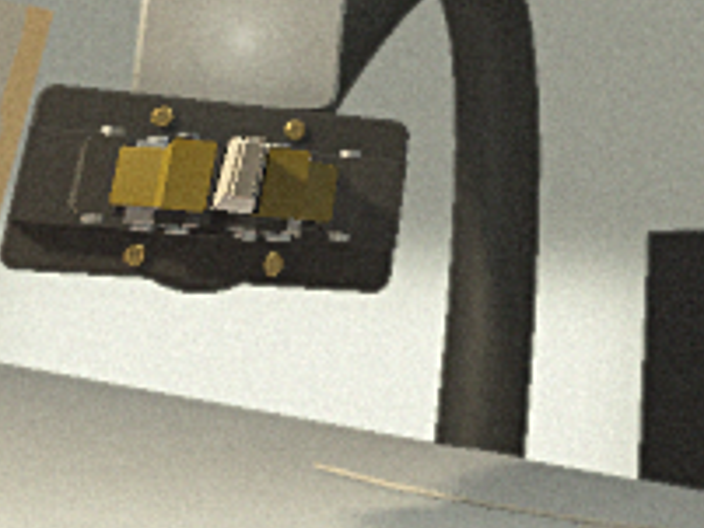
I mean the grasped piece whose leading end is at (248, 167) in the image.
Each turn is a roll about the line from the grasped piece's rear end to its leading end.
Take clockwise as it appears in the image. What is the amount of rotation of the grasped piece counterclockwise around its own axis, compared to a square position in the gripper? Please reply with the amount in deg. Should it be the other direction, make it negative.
-4.9
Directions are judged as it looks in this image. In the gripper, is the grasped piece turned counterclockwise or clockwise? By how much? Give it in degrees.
clockwise, 4.9 degrees
